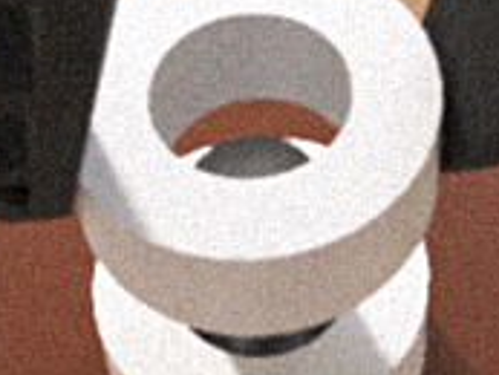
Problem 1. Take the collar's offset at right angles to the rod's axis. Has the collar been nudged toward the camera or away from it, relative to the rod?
Away from it
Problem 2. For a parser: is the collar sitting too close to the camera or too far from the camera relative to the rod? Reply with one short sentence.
It is too far from the camera.
